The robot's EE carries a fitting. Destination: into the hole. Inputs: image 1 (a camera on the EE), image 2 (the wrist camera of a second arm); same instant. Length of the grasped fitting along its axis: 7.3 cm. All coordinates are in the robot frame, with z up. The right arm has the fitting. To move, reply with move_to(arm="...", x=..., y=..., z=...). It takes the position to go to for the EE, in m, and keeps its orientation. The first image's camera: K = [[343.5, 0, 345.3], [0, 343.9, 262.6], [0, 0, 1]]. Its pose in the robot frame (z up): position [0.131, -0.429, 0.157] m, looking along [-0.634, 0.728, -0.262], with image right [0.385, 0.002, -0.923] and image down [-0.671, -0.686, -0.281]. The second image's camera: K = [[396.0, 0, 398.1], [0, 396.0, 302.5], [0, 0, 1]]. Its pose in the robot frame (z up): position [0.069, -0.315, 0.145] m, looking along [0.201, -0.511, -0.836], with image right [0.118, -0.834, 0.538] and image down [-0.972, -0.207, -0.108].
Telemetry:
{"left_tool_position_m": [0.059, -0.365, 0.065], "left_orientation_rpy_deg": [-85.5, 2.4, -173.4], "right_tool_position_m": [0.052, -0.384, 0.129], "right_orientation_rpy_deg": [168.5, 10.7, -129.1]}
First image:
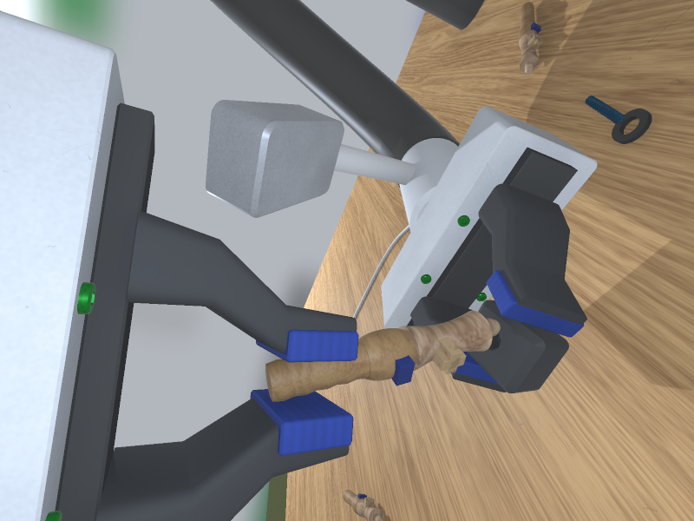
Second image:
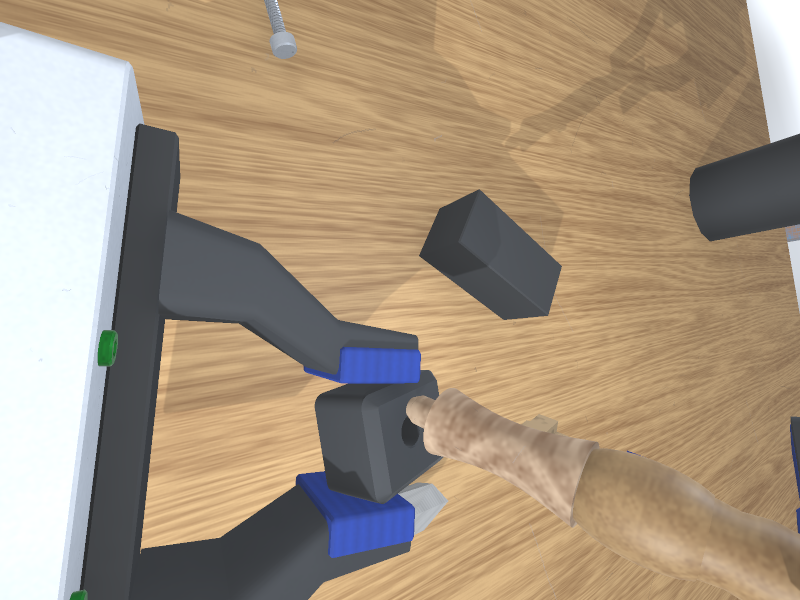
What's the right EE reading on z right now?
0.129
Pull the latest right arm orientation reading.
[168.5, 10.7, -129.1]
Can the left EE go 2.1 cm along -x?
move_to(arm="left", x=0.038, y=-0.365, z=0.065)
